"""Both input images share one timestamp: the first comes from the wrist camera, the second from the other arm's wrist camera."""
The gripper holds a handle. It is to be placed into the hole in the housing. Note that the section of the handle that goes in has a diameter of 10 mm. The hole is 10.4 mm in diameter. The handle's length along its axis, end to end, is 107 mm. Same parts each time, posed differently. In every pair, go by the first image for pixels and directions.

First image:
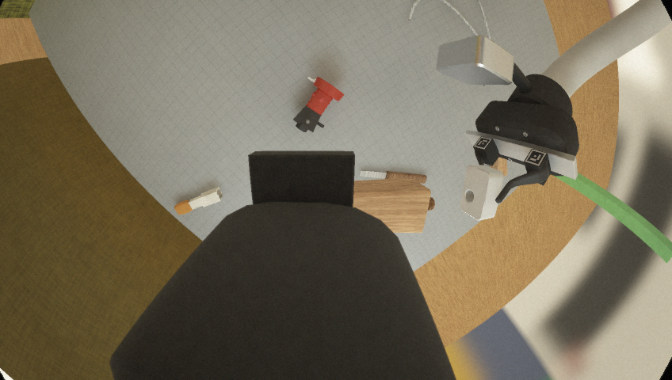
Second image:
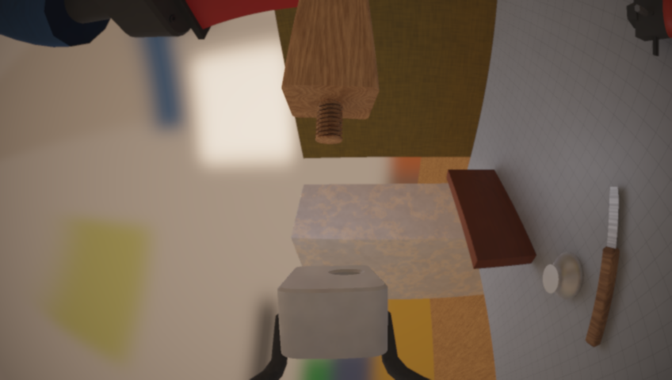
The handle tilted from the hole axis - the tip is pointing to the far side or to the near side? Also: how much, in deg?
Near side, 1.2°
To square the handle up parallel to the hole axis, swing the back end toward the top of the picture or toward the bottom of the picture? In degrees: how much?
Down, 3.9°
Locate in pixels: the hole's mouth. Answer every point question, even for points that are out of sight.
(469, 196)

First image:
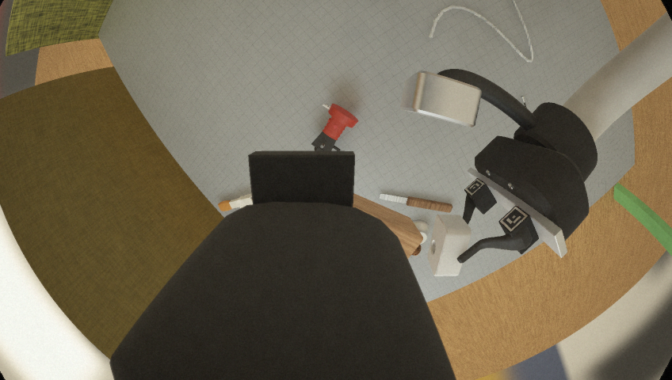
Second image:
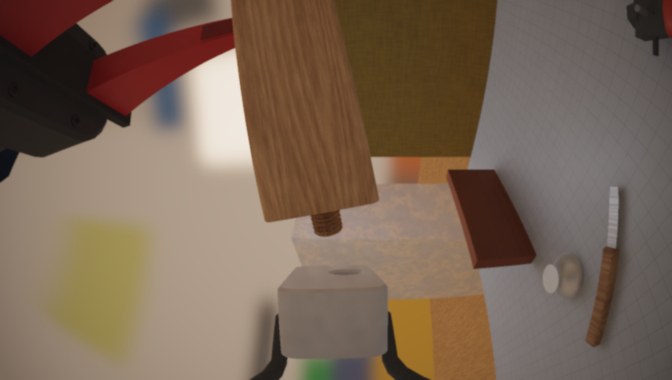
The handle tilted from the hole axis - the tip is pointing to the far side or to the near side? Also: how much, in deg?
Far side, 24.5°
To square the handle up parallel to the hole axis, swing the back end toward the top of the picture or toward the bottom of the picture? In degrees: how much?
Down, 18.5°
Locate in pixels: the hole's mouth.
(433, 247)

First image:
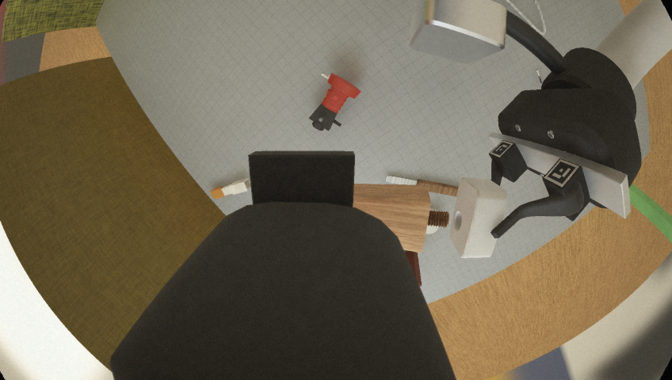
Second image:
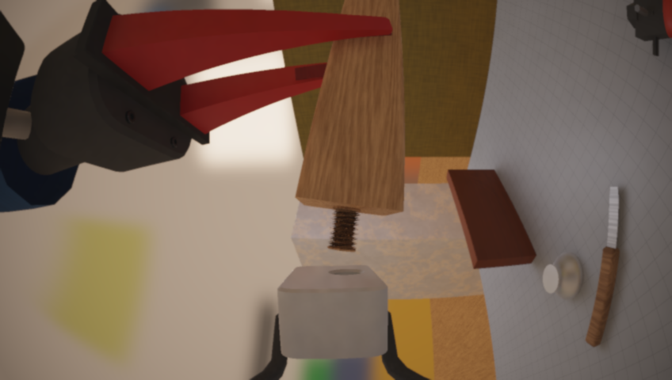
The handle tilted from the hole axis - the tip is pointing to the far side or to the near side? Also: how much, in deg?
Near side, 8.2°
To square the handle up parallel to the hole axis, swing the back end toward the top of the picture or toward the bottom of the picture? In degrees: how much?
Down, 3.4°
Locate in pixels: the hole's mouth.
(457, 221)

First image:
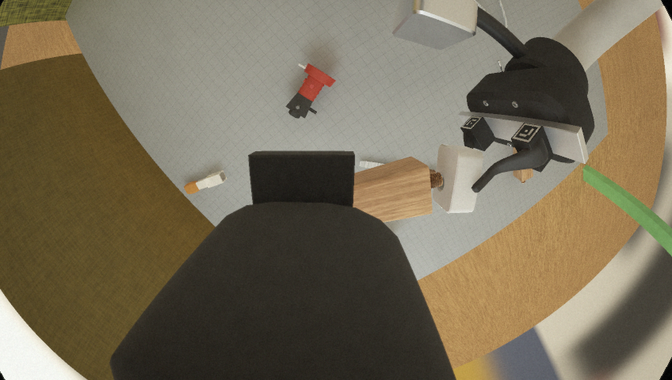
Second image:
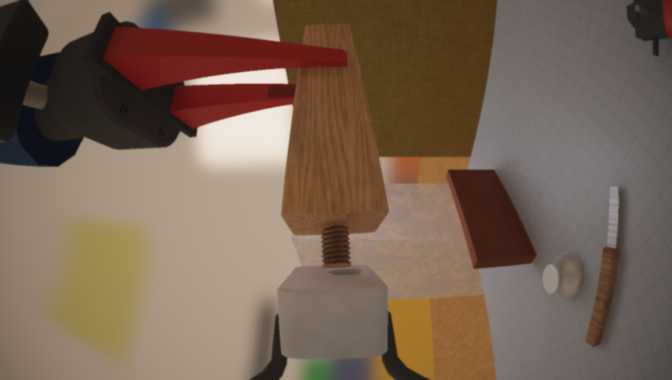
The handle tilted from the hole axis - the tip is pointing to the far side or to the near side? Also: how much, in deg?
Near side, 3.1°
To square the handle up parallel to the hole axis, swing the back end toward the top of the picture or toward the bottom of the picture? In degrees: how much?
Up, 13.2°
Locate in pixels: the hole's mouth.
(440, 182)

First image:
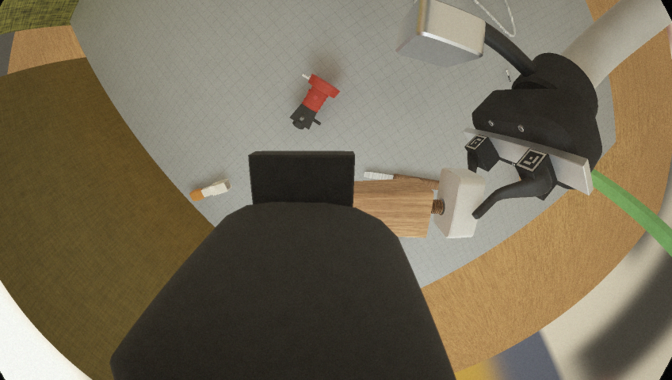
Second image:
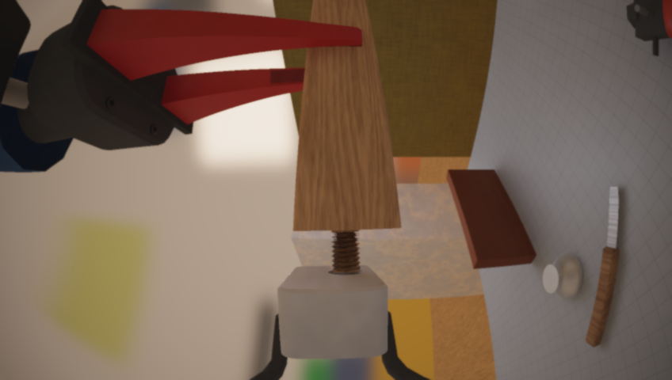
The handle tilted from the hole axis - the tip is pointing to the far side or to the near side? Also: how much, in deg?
0.0°
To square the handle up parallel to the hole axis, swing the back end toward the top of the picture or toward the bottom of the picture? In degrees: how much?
0.0°
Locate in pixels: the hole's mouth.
(441, 206)

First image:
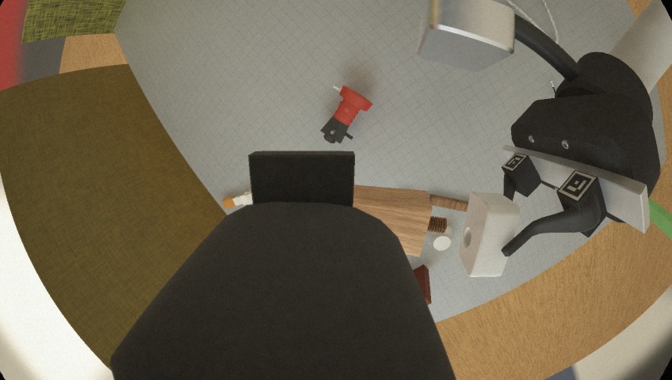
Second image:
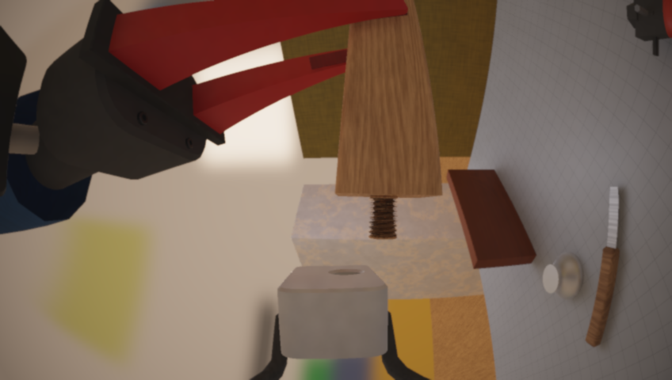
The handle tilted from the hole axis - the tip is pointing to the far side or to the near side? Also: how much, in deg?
Near side, 0.8°
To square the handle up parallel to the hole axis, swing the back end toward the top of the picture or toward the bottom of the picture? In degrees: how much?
Down, 5.1°
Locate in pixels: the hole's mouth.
(467, 237)
